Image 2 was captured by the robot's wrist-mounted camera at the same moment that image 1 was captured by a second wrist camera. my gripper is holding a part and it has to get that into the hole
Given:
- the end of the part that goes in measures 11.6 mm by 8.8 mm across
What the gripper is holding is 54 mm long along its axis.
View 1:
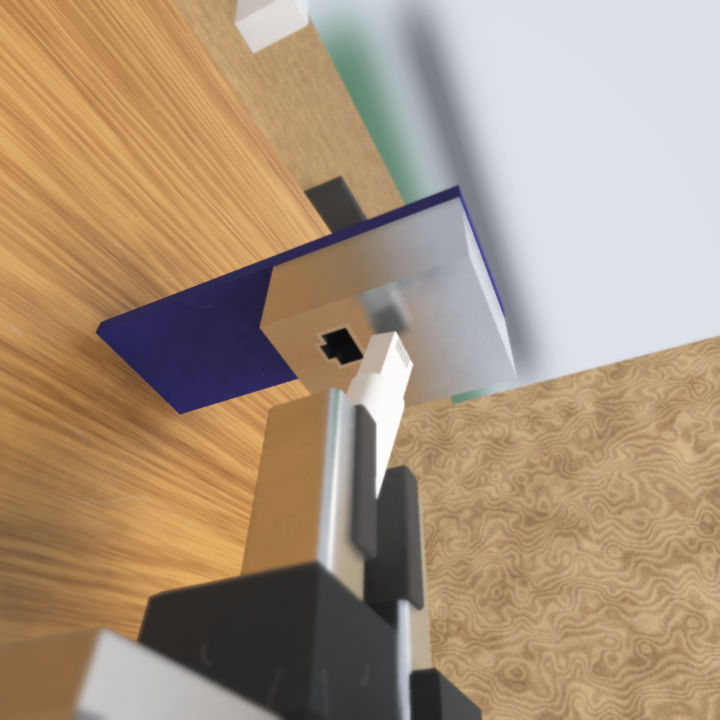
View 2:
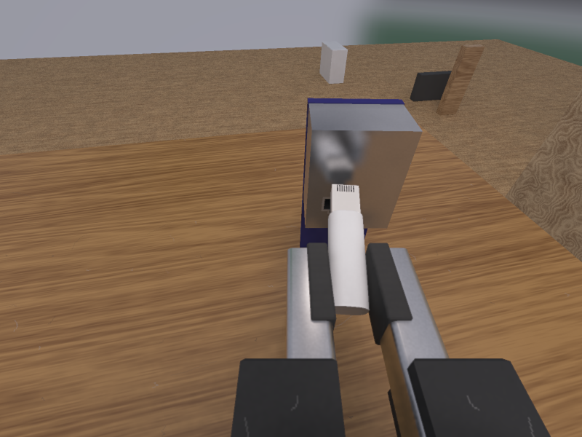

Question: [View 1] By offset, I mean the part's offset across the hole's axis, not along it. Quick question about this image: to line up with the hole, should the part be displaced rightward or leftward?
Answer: It should be displaced leftward.
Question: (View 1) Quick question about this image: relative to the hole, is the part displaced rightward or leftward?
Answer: It's displaced rightward.
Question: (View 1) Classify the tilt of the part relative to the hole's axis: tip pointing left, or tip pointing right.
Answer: Right
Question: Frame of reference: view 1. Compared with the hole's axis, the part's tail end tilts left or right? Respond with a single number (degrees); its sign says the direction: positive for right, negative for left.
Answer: -13.8
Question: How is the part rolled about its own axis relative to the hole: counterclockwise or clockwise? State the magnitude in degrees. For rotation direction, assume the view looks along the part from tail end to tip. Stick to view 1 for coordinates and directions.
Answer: 0.7° counterclockwise
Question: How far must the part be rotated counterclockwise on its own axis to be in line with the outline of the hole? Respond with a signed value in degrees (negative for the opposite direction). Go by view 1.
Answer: -0.7
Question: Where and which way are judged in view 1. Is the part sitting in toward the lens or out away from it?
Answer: in
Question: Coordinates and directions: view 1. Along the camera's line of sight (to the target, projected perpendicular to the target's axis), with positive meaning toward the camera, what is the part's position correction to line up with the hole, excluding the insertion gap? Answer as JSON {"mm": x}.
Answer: {"mm": -5}
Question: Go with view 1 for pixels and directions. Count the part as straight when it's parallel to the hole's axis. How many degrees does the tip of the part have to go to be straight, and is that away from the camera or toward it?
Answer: 1.8°, away from the camera
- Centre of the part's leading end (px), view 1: (392, 349)
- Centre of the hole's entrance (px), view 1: (343, 346)
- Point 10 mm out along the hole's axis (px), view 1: (341, 374)
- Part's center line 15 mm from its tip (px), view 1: (378, 392)
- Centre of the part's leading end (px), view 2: (344, 189)
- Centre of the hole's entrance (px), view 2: (336, 204)
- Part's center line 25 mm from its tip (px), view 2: (345, 237)
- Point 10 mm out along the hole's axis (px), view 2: (338, 218)
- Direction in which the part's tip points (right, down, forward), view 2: [0.08, -0.84, 0.54]
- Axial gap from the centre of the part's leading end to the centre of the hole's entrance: 5 mm
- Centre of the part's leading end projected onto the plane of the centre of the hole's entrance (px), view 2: (342, 182)
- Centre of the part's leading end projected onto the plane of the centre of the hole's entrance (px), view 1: (392, 335)
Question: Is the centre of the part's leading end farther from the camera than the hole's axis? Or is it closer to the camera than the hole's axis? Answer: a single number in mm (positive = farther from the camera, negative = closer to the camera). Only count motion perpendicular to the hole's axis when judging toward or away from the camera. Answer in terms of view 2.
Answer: -13
